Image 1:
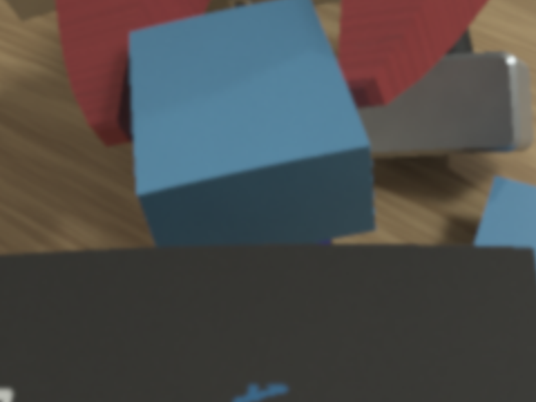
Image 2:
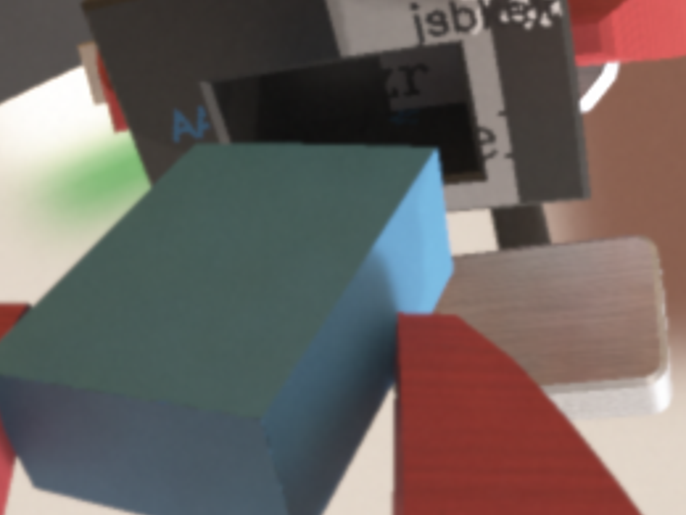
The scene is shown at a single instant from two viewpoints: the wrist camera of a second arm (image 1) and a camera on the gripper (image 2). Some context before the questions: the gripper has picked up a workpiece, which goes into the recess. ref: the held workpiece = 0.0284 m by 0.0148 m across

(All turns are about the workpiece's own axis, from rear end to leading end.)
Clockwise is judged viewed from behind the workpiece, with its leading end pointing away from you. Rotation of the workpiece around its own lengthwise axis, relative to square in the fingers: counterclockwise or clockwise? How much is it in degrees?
Counterclockwise, 11.6°

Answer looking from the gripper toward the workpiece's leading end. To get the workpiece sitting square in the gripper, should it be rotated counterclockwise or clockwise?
Clockwise

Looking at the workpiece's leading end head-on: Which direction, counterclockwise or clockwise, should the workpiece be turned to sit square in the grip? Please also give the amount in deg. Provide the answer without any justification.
Counterclockwise, 11.6°

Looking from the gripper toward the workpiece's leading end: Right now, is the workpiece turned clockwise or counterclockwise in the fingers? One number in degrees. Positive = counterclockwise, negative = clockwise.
11.6
